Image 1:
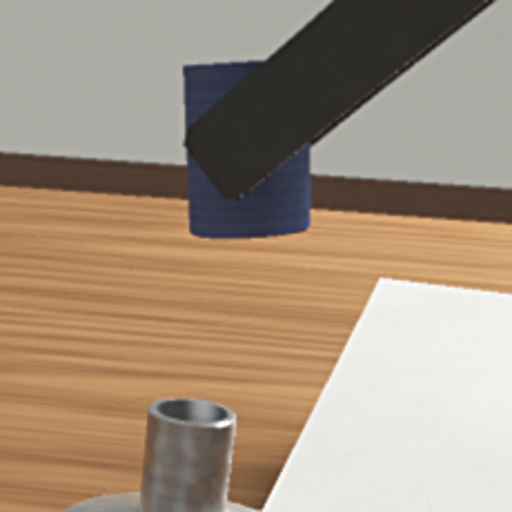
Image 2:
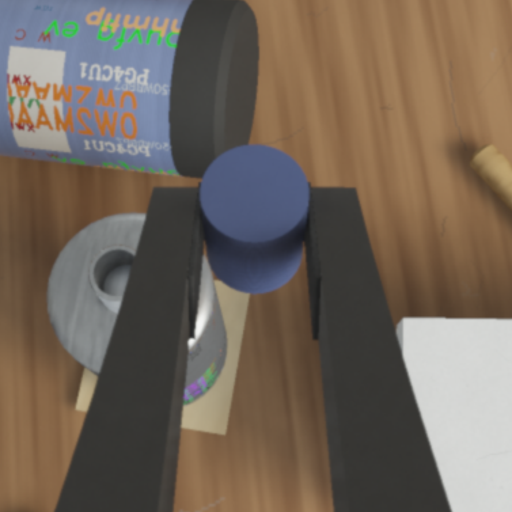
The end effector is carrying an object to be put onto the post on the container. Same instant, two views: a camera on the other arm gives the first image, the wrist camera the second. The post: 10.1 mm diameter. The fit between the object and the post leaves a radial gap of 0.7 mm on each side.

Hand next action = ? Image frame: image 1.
Tilt the object's rear end 8 deg right and 2 deg to the near side, pivoting on its leading end. Shift the object 4.4 mm left and 23.6 mm to the near side. Then guide it straight on.
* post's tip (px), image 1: (192, 410)
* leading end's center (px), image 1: (249, 231)
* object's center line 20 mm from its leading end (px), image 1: (245, 61)
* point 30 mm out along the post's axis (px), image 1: (221, 138)
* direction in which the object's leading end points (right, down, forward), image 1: [0.06, 0.94, 0.33]
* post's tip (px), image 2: (117, 272)
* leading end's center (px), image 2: (254, 249)
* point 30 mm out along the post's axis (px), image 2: (86, 224)
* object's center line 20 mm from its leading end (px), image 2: (254, 192)
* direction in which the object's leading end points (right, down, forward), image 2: [0.00, 0.45, 0.89]
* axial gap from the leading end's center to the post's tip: 16.7 mm
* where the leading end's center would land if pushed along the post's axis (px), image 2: (255, 273)
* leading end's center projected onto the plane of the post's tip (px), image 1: (234, 360)

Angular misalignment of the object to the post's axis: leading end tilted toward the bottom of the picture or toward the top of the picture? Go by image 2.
down

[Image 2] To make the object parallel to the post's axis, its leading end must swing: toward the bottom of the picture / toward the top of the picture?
up
